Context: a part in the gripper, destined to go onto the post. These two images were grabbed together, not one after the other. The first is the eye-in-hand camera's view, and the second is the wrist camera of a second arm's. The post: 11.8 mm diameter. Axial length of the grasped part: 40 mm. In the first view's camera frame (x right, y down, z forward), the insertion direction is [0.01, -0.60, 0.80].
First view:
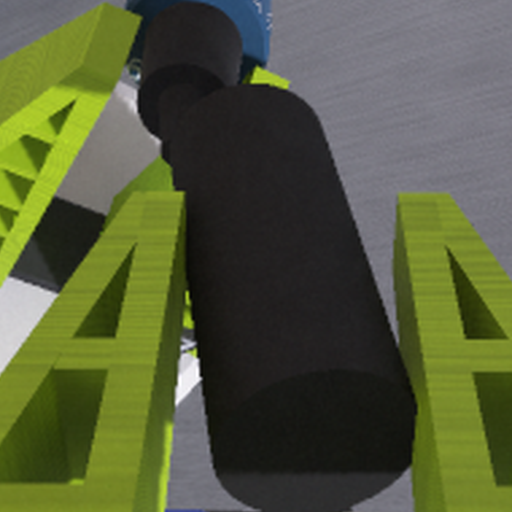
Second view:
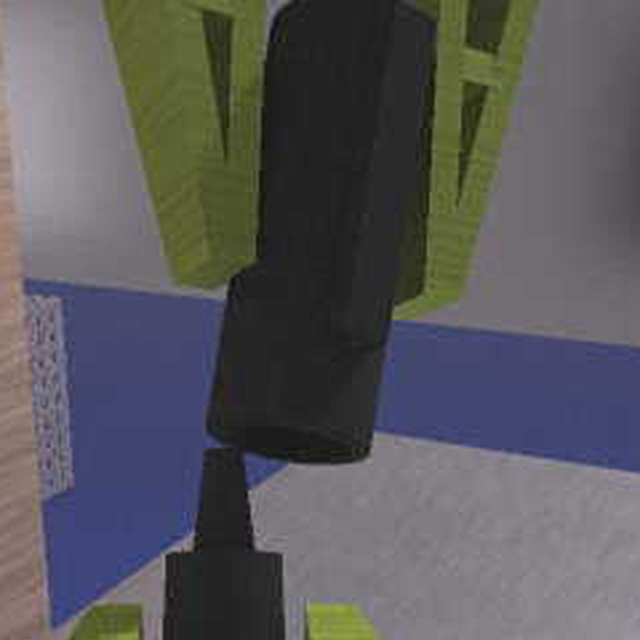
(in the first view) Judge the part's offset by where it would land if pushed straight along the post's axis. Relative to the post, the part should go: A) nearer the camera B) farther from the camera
B
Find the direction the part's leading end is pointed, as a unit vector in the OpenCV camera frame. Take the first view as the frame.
[-0.16, -0.61, 0.77]
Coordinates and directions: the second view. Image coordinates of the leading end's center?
(287, 444)
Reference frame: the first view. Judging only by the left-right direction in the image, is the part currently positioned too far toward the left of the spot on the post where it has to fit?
No
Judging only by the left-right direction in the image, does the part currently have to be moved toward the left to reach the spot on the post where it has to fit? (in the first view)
Yes
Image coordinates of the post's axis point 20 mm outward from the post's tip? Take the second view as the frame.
(223, 232)
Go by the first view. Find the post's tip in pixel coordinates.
(177, 153)
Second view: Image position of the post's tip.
(223, 451)
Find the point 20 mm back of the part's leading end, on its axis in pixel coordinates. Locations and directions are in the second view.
(319, 241)
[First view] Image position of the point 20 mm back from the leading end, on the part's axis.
(277, 275)
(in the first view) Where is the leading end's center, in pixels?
(247, 150)
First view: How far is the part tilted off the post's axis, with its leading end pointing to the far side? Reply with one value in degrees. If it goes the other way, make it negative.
0
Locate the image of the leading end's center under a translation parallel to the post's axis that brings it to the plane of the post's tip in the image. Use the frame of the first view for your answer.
(247, 142)
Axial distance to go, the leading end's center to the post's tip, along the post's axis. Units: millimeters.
1.4 mm
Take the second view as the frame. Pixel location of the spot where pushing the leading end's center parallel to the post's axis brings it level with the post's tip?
(287, 459)
